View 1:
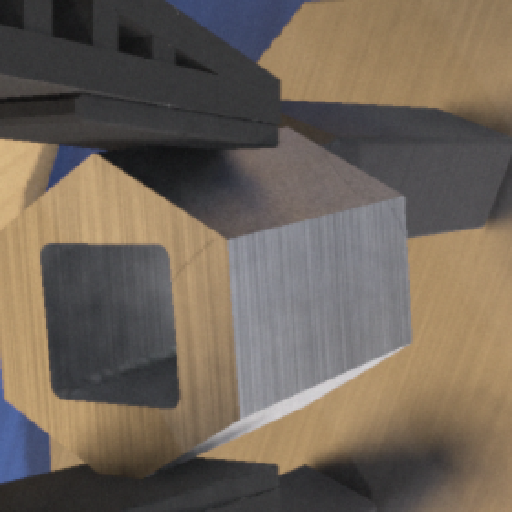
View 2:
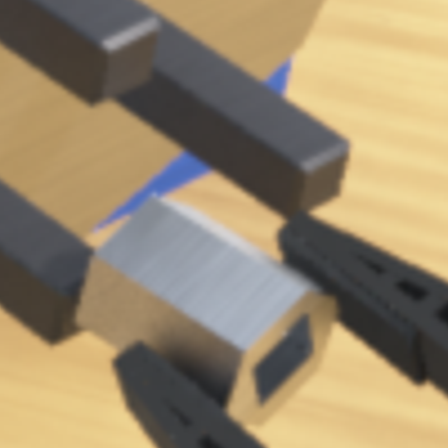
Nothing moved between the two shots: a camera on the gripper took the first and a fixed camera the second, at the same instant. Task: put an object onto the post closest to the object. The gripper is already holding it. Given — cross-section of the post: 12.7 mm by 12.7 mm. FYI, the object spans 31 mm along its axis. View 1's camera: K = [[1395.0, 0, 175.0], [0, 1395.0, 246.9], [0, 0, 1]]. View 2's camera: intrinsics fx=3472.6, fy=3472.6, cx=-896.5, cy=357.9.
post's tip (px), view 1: [263, 175]
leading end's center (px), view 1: [298, 267]
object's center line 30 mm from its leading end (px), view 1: [114, 322]
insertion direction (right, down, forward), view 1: [0.54, -0.06, 0.84]
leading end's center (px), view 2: [130, 262]
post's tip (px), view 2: [87, 308]
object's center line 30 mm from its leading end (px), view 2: [279, 357]
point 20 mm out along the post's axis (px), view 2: [176, 376]
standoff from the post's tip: 1.6 mm
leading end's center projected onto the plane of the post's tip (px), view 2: [123, 257]
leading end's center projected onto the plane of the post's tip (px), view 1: [306, 266]
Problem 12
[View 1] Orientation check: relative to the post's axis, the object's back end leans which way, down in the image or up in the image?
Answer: down
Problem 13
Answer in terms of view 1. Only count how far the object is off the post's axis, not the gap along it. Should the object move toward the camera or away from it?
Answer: away
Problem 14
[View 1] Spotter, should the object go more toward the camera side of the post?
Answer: No
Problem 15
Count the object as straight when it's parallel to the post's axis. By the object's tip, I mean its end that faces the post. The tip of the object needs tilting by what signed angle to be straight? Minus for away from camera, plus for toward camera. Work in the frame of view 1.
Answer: -2.4°
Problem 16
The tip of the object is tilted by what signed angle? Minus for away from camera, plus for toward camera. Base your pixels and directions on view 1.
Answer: +2.4°
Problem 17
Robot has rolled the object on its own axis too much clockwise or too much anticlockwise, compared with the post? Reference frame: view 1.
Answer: anticlockwise
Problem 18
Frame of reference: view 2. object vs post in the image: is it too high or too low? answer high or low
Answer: high
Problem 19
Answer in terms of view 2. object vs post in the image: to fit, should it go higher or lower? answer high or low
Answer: low
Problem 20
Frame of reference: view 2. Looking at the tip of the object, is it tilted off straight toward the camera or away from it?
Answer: Toward
